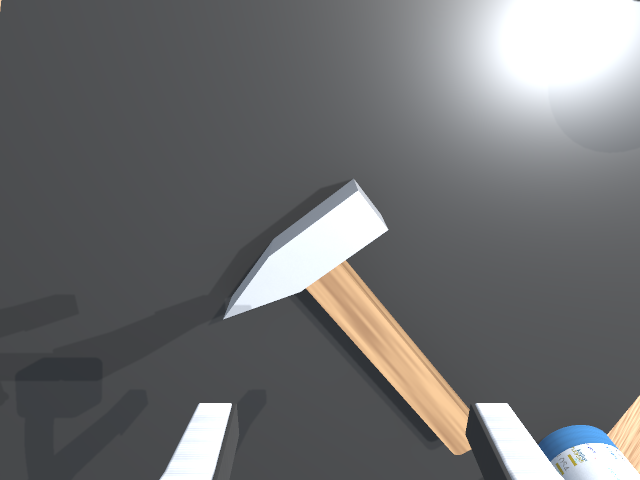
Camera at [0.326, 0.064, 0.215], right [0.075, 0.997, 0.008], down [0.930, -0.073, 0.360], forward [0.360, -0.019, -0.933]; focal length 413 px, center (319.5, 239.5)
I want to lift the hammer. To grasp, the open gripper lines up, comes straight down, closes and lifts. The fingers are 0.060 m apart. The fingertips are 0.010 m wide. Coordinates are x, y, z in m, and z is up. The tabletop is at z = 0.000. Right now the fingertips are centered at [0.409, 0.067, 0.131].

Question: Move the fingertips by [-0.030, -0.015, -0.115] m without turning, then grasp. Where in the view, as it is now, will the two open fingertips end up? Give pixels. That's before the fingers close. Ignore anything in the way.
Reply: [239, 195] and [360, 196]

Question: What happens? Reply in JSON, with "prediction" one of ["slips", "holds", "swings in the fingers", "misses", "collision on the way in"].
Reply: {"prediction": "collision on the way in"}

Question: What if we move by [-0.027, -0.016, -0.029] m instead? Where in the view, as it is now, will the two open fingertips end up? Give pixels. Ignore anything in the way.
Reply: [189, 279] and [386, 280]

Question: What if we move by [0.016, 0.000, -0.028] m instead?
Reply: [259, 391] and [436, 391]

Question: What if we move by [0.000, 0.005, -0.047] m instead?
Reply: [273, 320] and [436, 320]

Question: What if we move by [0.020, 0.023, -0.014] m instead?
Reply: [329, 431] and [523, 430]

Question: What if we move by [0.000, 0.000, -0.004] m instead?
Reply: [240, 407] and [462, 407]

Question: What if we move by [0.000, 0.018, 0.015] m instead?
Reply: [307, 463] and [571, 463]

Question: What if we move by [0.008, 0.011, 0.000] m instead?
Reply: [282, 439] and [506, 439]

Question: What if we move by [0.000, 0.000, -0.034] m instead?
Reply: [255, 341] and [432, 341]
